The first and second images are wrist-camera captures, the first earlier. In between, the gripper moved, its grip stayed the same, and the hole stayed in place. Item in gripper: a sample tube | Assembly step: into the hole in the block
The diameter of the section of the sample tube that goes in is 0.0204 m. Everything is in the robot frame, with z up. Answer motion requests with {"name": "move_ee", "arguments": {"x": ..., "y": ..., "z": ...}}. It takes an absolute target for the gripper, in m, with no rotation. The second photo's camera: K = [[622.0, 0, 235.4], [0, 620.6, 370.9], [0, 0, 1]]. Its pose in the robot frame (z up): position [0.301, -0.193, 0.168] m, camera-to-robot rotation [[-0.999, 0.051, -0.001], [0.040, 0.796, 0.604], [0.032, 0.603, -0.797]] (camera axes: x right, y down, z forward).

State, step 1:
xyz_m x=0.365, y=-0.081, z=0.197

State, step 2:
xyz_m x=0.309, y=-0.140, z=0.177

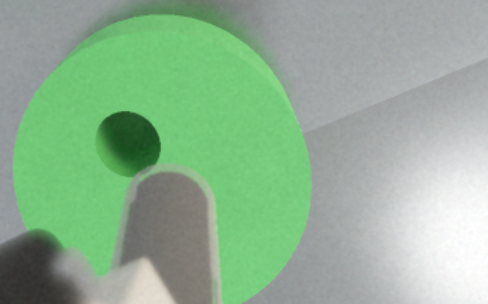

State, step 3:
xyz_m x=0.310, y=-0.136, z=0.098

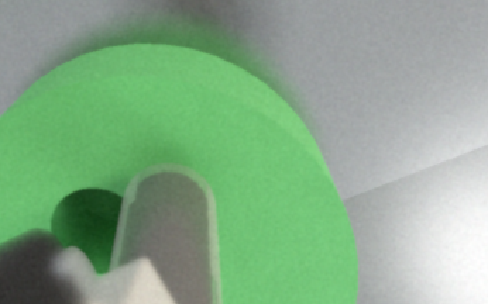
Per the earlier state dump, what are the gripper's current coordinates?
x=0.310, y=-0.136, z=0.098

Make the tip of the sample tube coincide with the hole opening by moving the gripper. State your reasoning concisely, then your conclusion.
Now at x=0.310, y=-0.136, z=0.098
Move by x=0.018, y=0.008, z=-0.005
x: 0.310 + 0.018 = 0.328
y: -0.136 + 0.008 = -0.128
z: 0.098 - 0.005 = 0.093
Answer: {"name": "move_ee", "arguments": {"x": 0.328, "y": -0.128, "z": 0.093}}
